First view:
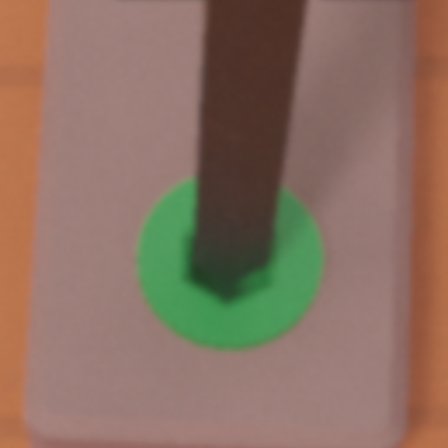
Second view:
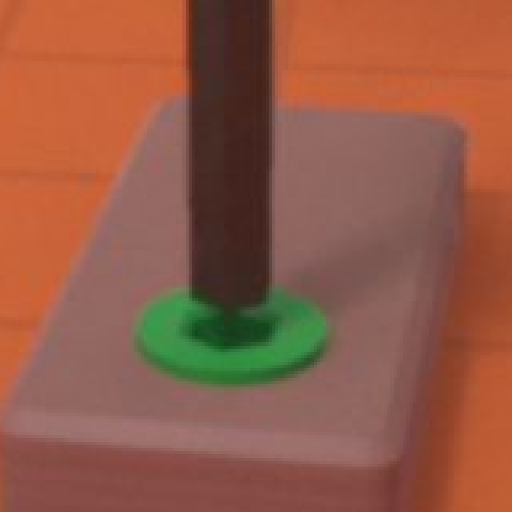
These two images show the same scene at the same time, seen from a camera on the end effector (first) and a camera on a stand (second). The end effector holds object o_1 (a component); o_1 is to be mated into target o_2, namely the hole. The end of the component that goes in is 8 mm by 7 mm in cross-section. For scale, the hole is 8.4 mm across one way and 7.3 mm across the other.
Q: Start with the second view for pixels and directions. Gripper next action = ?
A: Turn the component 3 degrees clockwise, as seen from its top. Then slide it straight in.
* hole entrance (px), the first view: [229, 256]
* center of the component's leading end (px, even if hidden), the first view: [231, 245]
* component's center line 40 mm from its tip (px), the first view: [248, 65]
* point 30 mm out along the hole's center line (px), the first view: [244, 125]
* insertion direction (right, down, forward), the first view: [-0.02, 0.25, 0.97]
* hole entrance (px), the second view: [230, 325]
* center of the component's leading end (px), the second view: [230, 295]
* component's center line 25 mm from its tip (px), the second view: [230, 33]
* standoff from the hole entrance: 3.1 mm
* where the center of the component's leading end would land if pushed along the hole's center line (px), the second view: [230, 325]
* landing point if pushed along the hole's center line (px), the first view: [229, 257]
